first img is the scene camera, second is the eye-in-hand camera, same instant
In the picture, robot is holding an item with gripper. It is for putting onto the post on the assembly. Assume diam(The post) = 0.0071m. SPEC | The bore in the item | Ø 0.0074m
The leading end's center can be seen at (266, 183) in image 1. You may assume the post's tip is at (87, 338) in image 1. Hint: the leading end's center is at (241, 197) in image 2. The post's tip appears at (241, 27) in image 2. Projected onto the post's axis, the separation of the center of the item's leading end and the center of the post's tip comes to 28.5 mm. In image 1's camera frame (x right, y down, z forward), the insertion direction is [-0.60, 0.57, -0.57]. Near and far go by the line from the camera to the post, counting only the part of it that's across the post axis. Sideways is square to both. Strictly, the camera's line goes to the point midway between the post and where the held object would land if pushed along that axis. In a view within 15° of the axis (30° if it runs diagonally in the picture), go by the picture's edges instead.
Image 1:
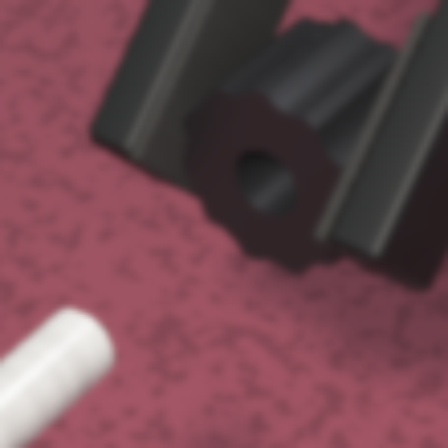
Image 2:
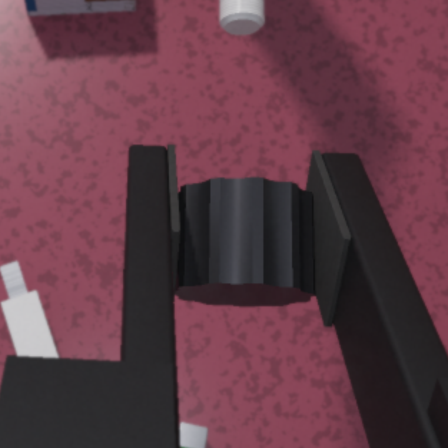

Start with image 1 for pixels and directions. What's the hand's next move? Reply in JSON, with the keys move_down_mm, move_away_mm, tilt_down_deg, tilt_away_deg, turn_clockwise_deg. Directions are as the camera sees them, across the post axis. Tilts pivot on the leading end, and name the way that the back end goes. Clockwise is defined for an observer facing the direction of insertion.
{"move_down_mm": 0.0, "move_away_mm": 0.0, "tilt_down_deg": 0, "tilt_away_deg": 0, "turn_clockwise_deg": 0}
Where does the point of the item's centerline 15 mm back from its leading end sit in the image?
(352, 107)
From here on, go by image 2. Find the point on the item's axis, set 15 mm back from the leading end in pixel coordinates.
(241, 295)
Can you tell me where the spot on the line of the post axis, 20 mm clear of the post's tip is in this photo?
(241, 144)
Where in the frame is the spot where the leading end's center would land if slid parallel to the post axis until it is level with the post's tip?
(241, 27)
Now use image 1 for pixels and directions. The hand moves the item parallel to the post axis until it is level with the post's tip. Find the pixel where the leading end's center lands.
(87, 338)
